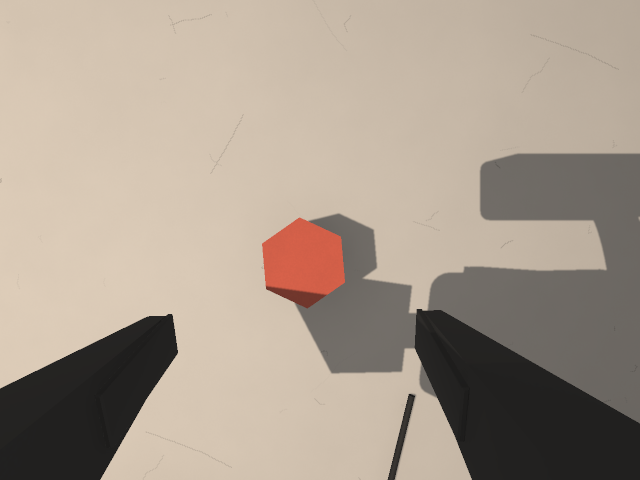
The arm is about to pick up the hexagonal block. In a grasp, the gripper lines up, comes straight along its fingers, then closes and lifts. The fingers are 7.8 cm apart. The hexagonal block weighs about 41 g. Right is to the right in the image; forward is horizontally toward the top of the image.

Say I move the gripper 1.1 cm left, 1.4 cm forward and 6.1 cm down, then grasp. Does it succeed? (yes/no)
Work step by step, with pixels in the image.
Open fingertips: (205, 273) and (362, 269)
Their height above the table: 2.4 cm
Way in: clear.
The fingers overlap it by 2.0 cm from their tips.
Width at the pads: 3.5 cm
Once gripped, the pads press on it head-on.
Weight: about 41 g
Center of mass: (305, 260)
The pads can hold that.
Answer: yes

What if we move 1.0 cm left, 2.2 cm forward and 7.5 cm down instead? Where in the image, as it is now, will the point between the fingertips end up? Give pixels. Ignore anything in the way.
(288, 253)

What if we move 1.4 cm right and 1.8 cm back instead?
(338, 385)
